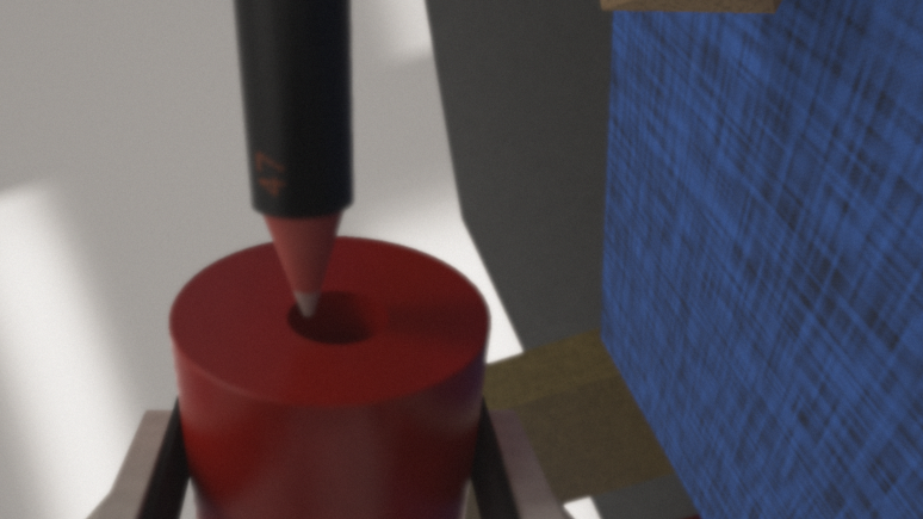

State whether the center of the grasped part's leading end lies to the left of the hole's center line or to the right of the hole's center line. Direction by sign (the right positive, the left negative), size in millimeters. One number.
-2.8

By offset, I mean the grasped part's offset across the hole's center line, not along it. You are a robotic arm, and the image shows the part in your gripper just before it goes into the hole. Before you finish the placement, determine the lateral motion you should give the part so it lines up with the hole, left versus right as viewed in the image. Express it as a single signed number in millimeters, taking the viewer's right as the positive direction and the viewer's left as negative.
+2.8 mm

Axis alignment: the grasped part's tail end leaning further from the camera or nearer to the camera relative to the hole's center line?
further

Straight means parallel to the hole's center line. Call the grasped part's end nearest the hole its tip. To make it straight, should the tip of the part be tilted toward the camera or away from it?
The tip should be tilted 3.6° away from the camera.

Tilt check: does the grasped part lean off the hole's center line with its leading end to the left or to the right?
right

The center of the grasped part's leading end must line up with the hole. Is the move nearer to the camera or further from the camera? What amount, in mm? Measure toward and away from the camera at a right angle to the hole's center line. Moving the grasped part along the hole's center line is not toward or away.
nearer, 0.2 mm

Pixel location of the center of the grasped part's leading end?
[308, 313]

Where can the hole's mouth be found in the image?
[337, 316]

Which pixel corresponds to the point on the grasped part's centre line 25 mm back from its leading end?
[294, 44]

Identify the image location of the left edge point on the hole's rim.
[286, 316]

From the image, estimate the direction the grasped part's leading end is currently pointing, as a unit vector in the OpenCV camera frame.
[0.03, 0.87, 0.49]

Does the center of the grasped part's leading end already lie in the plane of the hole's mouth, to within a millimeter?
yes

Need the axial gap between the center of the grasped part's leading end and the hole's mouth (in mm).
0.2 mm

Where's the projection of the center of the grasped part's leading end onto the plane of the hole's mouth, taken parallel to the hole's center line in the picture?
[308, 315]

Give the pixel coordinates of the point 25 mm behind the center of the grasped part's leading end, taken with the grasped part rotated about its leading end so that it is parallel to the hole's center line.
[303, 47]

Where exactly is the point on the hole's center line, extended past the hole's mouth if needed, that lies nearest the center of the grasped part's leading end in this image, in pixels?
[337, 314]
